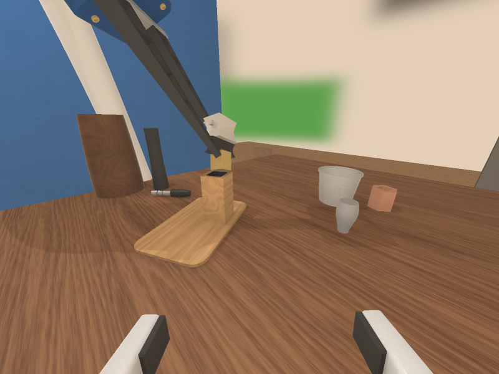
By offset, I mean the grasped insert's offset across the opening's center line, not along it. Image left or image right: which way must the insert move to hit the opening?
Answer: Image left
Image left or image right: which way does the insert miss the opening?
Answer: Image right
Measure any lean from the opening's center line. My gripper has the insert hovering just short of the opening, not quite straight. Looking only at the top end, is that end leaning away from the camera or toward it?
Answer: Away from the camera.
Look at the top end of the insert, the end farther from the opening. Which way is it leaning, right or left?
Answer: Right
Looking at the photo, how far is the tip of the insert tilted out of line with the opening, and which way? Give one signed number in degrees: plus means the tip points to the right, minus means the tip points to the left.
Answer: -3°
